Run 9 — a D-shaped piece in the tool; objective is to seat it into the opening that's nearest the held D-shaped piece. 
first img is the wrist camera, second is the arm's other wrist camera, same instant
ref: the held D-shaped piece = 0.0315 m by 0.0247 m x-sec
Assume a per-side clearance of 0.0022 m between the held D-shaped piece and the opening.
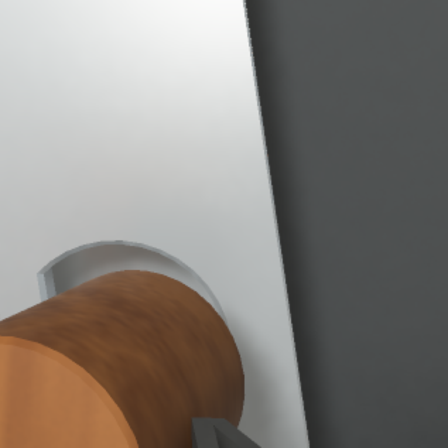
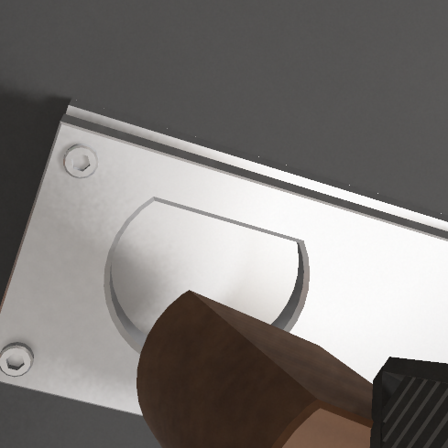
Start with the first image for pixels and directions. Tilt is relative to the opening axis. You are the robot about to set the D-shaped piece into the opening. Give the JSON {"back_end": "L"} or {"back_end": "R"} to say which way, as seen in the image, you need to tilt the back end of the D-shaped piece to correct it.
{"back_end": "R"}
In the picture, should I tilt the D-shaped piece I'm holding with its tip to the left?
Yes
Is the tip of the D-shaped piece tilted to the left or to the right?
The tip is tilted to the right.
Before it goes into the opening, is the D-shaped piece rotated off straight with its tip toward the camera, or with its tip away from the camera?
It's rotated with its tip away from the camera.
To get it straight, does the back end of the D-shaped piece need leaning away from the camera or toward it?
Away from the camera
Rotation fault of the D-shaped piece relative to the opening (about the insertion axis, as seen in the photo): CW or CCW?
CW
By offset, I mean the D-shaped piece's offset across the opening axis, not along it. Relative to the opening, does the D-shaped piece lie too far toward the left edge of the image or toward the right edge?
It lies too far toward the right edge.
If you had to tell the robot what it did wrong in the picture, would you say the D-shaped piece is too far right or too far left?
I'd say it's too far right.
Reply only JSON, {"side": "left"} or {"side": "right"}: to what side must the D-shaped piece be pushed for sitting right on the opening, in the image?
{"side": "left"}
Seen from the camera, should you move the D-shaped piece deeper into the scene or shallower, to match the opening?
Deeper
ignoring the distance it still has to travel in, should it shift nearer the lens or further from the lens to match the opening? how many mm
further from the lens, 6.4 mm
